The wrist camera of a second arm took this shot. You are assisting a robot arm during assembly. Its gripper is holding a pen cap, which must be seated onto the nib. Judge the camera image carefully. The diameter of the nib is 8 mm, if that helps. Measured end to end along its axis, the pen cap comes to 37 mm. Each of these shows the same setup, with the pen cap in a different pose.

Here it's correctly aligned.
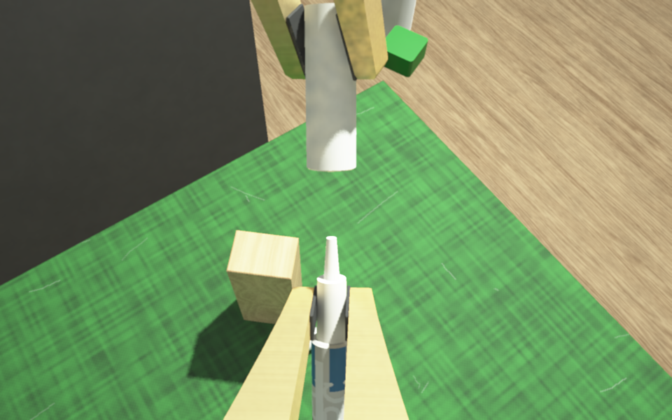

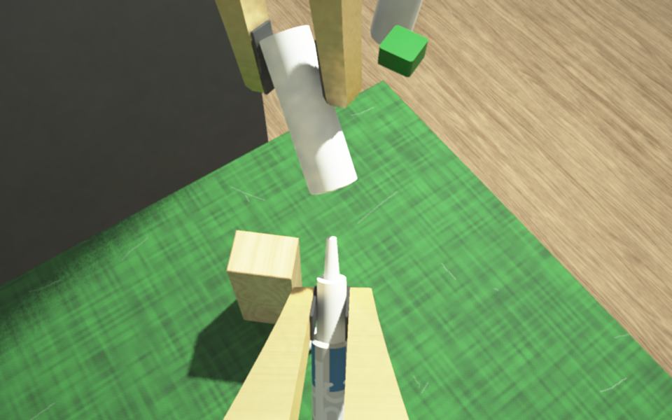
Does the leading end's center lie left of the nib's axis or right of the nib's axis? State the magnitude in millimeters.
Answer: 1 mm right

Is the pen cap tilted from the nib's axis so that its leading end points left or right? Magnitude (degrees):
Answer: 18° right

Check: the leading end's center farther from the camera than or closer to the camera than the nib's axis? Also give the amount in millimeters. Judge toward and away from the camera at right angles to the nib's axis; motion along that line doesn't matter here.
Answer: 2 mm closer

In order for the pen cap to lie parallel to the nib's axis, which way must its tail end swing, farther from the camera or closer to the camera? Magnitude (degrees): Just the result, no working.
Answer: 2° closer

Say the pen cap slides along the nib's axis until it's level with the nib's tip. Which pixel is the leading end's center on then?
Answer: (333, 239)

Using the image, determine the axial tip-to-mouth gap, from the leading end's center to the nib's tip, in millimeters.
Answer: 13

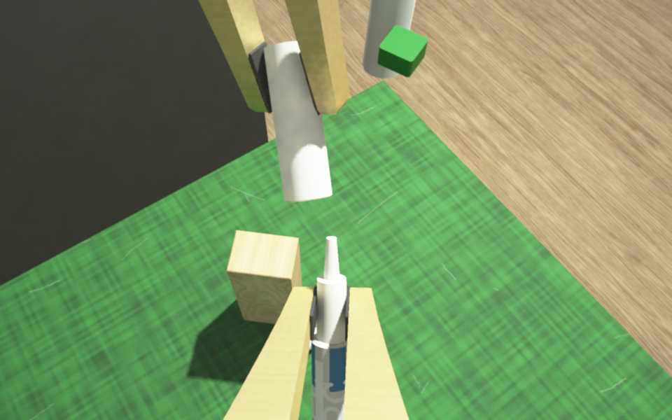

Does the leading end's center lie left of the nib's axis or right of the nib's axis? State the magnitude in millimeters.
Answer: 6 mm left

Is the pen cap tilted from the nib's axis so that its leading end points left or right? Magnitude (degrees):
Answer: 7° right

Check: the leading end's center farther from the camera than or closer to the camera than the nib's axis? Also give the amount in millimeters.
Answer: 2 mm farther

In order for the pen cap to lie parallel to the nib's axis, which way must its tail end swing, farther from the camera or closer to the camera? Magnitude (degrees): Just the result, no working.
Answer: 6° closer

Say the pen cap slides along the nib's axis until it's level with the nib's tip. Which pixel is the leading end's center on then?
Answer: (308, 235)

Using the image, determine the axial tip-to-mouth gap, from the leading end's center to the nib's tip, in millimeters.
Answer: 10

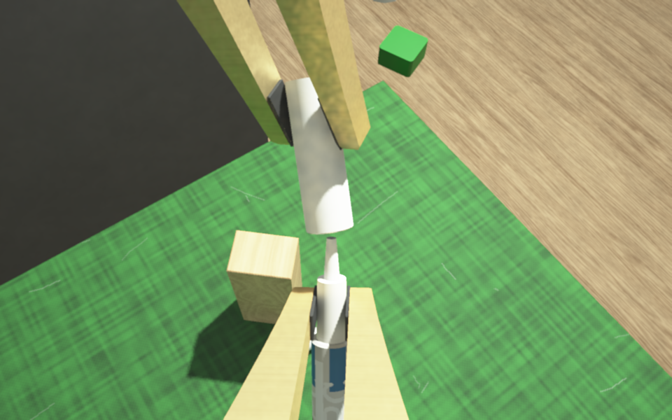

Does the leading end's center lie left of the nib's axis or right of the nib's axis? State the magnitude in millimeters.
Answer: 0 mm

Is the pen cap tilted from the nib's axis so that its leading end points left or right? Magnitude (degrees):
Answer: 8° right

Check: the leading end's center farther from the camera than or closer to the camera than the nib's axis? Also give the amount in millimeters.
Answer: 2 mm farther

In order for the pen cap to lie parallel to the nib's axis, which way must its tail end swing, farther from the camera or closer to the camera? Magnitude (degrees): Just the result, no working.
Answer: 5° closer

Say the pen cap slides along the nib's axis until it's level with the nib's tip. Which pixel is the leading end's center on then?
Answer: (329, 236)

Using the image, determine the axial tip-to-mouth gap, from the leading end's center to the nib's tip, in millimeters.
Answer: 2

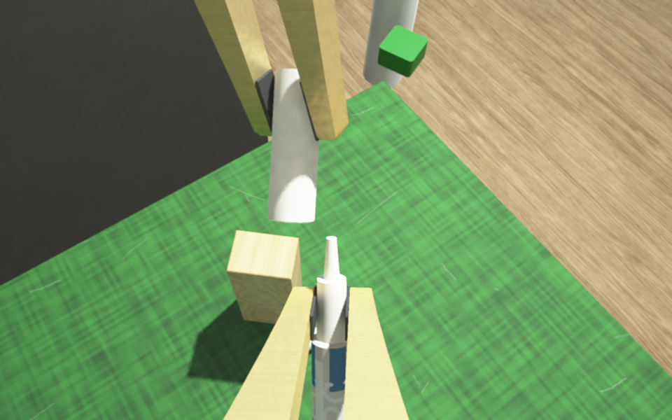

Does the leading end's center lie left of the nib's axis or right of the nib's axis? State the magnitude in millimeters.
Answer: 10 mm left

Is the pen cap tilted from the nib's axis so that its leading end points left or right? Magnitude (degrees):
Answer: 4° left

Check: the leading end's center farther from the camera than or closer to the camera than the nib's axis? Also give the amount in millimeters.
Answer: 5 mm farther

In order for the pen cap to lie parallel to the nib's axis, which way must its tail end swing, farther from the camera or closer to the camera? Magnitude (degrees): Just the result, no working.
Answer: 7° closer

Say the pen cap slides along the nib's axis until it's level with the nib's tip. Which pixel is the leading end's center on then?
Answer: (291, 233)

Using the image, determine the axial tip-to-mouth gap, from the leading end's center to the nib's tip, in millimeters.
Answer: 3

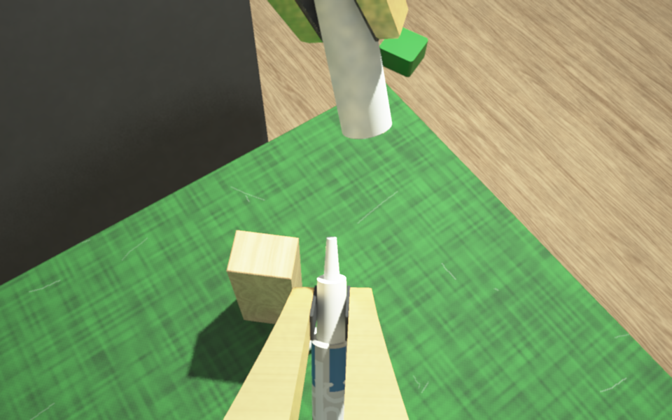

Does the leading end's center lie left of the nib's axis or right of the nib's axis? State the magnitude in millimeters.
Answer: 8 mm right

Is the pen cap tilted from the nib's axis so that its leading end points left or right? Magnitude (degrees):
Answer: 11° right

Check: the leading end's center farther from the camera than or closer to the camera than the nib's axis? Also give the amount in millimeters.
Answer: 0 mm

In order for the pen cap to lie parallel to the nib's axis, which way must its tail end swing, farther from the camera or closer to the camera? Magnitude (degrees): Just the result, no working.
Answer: 19° farther

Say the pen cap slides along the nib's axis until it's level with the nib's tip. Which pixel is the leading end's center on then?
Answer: (365, 238)

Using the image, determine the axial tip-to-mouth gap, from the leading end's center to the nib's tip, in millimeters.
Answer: 27

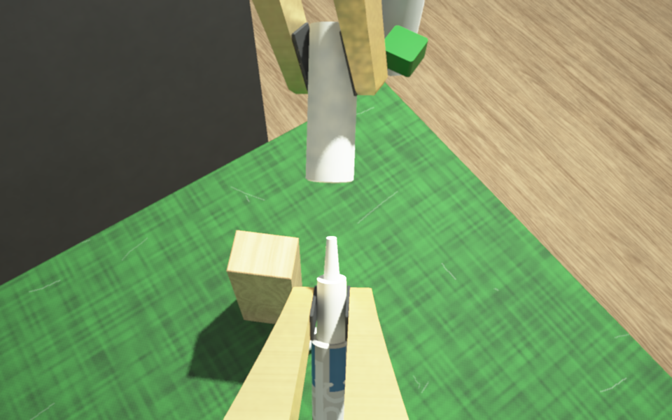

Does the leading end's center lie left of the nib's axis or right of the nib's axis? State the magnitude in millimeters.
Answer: 0 mm

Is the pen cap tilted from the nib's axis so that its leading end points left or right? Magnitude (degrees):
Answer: 2° left

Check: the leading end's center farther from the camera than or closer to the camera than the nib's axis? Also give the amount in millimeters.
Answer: 3 mm farther

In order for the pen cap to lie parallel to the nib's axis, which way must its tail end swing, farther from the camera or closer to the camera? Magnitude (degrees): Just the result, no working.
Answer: 3° closer

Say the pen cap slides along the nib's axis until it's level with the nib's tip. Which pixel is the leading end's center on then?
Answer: (329, 234)

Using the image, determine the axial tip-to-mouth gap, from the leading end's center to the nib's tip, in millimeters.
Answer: 14

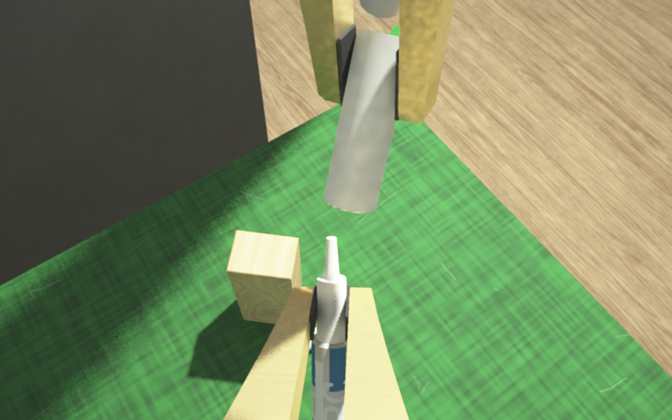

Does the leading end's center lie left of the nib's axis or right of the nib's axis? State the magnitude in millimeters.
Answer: 4 mm right

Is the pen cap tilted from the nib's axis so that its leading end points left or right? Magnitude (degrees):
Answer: 11° left

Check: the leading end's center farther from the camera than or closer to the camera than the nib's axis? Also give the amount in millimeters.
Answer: 12 mm closer

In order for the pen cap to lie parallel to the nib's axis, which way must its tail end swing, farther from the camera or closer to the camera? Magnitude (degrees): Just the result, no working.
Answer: 4° farther

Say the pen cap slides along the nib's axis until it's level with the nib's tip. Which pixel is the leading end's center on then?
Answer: (349, 252)

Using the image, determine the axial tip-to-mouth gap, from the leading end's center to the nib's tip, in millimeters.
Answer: 11
